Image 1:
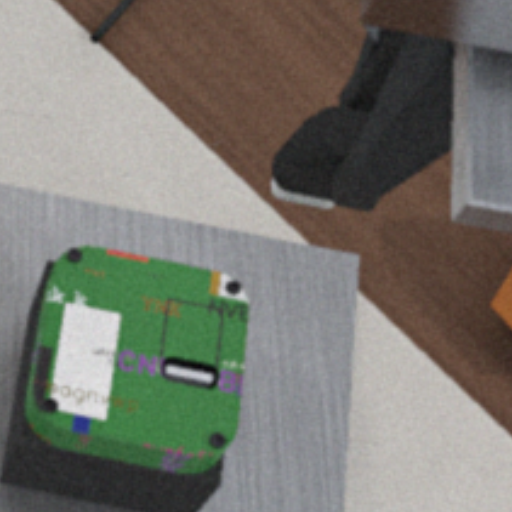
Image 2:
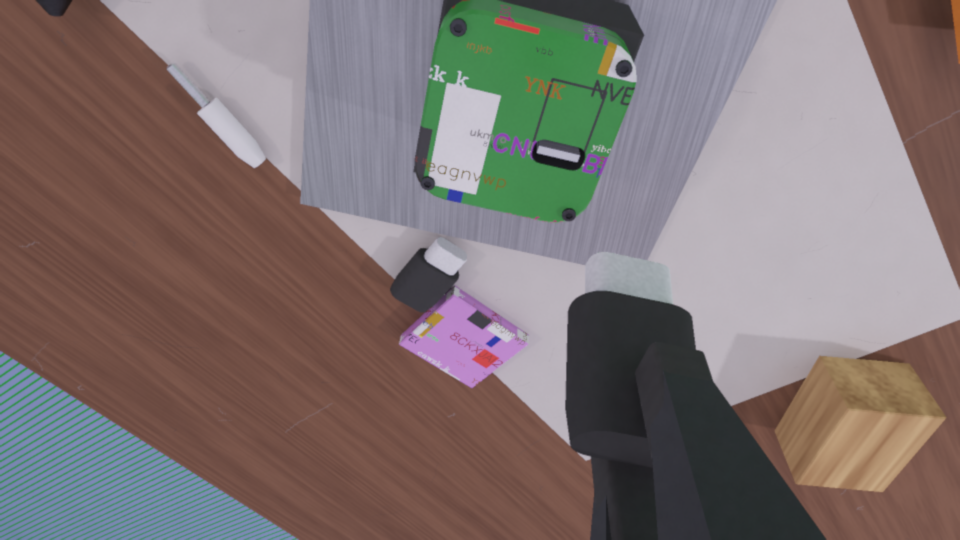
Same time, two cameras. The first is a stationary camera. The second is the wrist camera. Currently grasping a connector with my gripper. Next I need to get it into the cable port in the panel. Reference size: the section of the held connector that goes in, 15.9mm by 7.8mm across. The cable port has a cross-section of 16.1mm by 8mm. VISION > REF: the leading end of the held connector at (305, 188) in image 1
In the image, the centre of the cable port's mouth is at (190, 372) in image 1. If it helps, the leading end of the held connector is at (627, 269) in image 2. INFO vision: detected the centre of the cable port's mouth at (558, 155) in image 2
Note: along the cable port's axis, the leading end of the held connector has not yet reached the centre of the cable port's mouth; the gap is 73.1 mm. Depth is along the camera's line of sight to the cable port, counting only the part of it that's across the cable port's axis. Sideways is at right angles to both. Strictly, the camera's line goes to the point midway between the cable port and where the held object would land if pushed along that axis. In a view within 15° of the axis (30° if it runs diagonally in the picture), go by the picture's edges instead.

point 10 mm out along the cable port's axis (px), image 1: (200, 357)
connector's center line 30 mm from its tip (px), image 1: (350, 145)
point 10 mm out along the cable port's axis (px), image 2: (560, 171)
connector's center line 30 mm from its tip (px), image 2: (634, 416)
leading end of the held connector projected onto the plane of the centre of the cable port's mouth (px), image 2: (592, 113)
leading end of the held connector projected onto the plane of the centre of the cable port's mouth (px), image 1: (214, 329)

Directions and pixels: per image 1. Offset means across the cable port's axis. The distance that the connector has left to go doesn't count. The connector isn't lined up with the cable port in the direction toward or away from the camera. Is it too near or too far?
Too far

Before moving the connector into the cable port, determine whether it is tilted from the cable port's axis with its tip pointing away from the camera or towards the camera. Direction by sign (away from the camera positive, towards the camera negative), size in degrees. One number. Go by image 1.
14
